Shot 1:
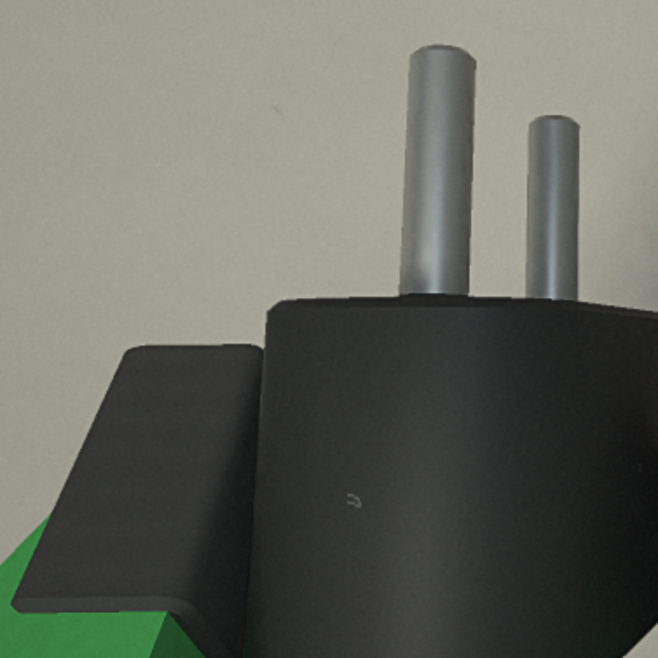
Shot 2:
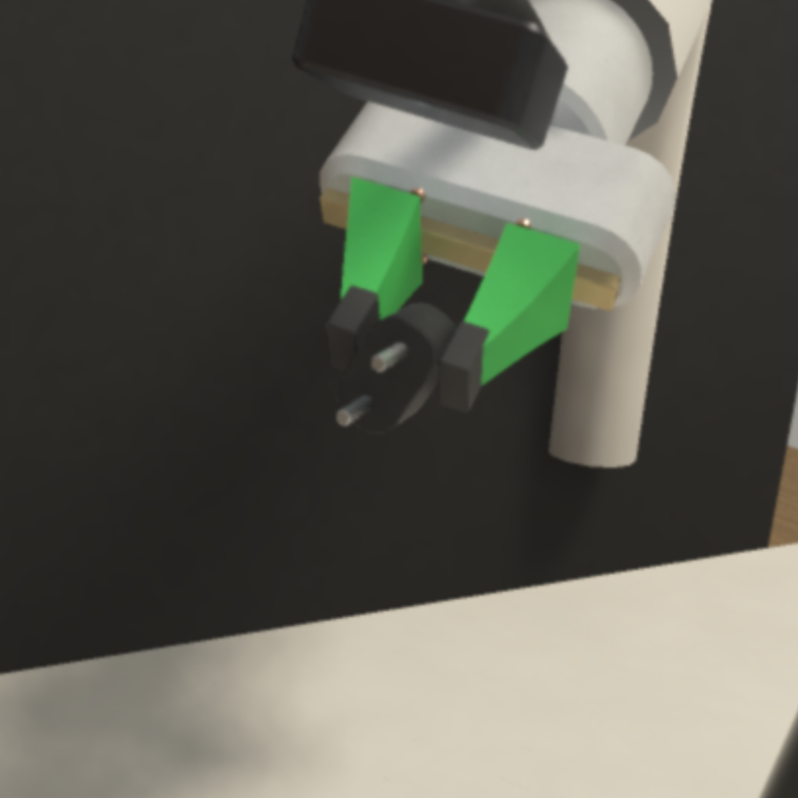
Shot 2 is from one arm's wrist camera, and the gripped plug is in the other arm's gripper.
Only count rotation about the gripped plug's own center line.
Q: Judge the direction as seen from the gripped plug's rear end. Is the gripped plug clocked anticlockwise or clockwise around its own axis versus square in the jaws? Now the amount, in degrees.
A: Anticlockwise, 20.0°
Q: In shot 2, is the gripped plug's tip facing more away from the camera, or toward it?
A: Toward
